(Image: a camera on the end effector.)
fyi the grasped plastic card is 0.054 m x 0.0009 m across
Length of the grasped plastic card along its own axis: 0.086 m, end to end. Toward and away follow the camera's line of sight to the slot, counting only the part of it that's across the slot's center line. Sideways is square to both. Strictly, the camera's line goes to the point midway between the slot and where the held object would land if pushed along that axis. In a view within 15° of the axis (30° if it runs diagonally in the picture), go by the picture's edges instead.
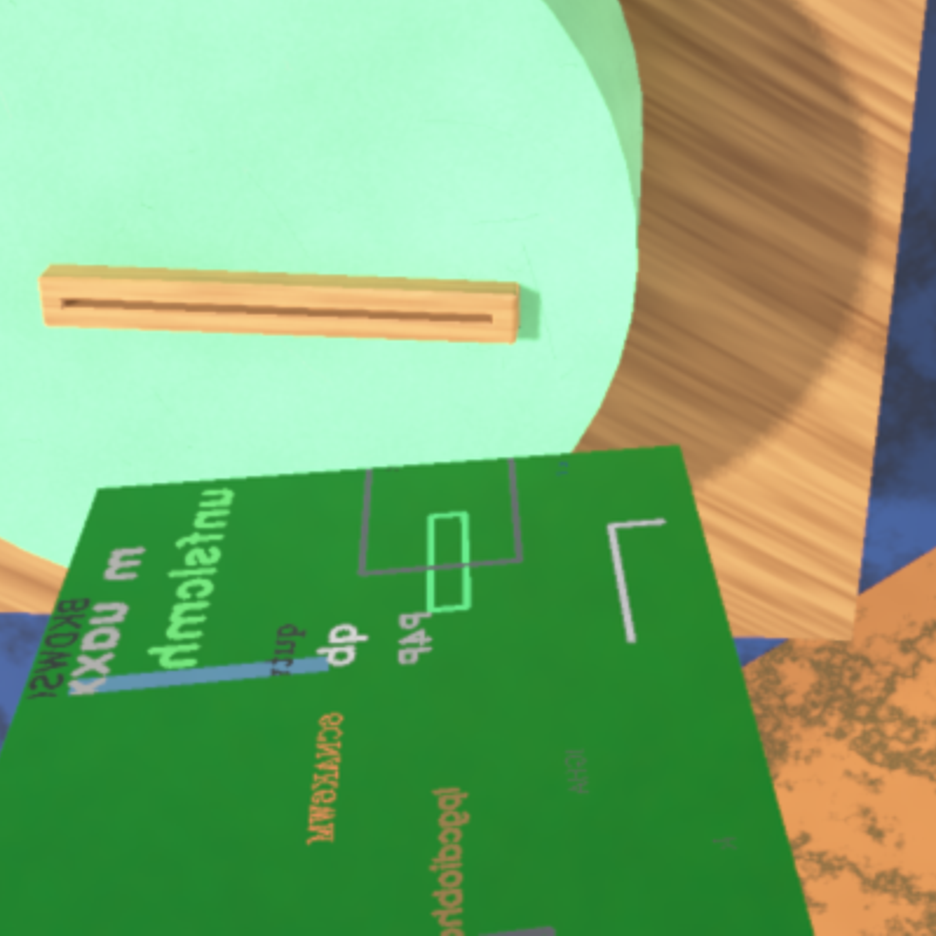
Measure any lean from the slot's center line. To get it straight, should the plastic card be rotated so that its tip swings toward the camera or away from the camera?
Toward the camera

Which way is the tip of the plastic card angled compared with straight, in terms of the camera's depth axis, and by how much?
Away from the camera, 4°

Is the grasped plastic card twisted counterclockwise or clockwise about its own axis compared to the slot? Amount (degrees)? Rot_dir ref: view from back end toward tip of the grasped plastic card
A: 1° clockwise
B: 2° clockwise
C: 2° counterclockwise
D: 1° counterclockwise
C

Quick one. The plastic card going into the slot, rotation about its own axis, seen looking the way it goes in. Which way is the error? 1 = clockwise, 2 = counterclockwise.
2

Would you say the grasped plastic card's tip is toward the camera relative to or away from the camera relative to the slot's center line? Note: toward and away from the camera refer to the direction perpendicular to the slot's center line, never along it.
Toward

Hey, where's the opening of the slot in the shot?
(278, 312)

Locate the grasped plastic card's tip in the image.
(397, 468)

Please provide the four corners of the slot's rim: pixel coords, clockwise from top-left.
(71, 300), (483, 315), (483, 324), (72, 308)

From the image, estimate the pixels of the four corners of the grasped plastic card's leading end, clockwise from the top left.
(113, 485), (665, 444), (665, 452), (114, 493)

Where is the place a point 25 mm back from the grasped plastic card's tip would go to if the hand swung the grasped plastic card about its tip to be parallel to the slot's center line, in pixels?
(342, 657)

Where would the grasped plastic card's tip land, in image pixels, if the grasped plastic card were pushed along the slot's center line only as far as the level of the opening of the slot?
(463, 240)

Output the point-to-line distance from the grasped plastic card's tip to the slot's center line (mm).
26.1
